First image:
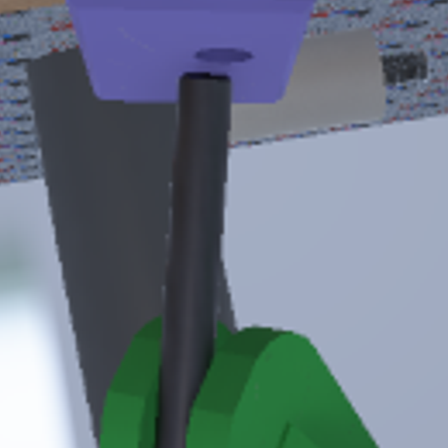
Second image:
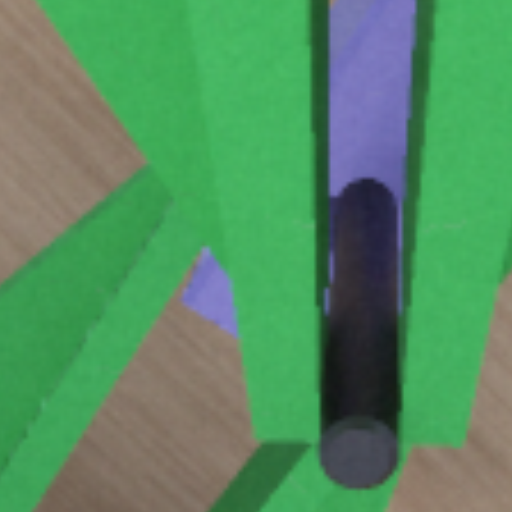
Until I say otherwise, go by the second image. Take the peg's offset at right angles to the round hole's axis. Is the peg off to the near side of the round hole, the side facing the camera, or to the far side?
near
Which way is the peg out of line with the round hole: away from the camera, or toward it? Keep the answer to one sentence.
It is out of line toward the camera.
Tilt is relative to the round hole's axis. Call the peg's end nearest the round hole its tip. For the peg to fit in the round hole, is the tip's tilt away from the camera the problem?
Yes
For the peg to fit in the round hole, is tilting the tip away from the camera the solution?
No
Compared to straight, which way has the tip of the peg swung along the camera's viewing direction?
Away from the camera
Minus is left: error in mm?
1.9 mm
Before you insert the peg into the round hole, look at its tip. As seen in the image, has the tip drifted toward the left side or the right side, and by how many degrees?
The left side, 6 degrees
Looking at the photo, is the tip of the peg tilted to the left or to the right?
To the left.
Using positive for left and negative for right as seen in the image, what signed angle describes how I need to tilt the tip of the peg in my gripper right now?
-6°
